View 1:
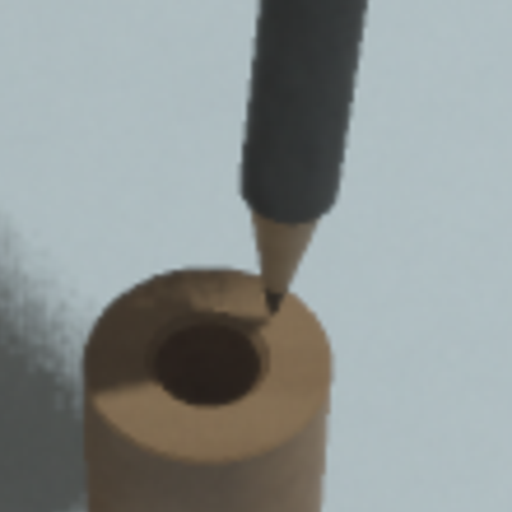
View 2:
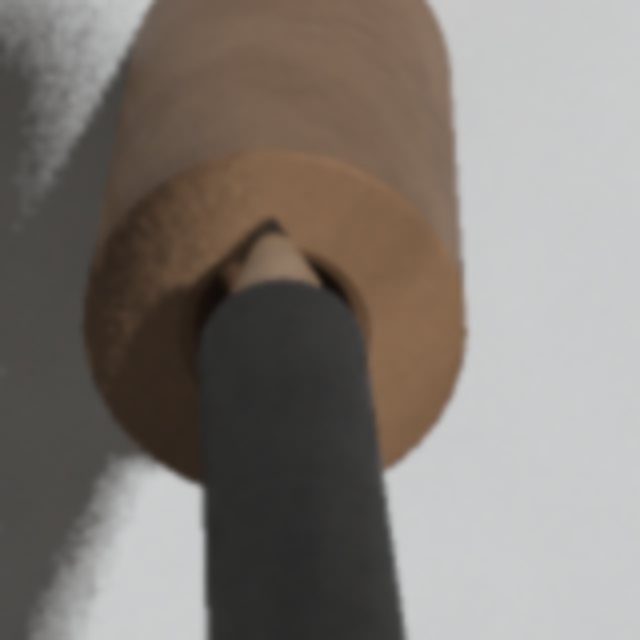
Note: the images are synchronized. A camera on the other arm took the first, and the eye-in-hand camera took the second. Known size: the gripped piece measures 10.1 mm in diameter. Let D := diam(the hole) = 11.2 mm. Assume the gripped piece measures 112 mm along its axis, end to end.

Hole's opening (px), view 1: (207, 358)
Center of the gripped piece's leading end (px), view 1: (272, 311)
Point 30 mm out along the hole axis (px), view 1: (212, 161)
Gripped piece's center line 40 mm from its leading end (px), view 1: (306, 51)
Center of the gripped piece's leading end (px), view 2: (271, 225)
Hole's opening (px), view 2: (274, 335)
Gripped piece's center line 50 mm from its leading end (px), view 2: (302, 599)
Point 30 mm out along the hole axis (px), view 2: (260, 553)
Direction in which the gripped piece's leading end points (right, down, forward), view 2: [-0.05, -0.56, 0.83]
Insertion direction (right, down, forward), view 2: [0.01, -0.57, 0.82]
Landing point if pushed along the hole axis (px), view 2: (272, 217)
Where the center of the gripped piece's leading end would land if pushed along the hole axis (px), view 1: (272, 320)
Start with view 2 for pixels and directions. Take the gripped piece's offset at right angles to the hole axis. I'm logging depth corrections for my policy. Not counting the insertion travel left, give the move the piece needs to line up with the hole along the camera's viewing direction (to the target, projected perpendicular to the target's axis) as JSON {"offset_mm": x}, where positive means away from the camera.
{"offset_mm": 8.6}
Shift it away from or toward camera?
Away
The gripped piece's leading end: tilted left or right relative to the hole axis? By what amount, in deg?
Left, 3°
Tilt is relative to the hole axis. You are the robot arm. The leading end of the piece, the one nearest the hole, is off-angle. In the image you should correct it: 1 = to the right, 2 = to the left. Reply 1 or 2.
1
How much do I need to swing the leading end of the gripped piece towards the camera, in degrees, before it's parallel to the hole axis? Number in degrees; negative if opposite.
1
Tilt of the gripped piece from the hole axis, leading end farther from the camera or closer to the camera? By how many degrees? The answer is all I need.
Farther, 1°
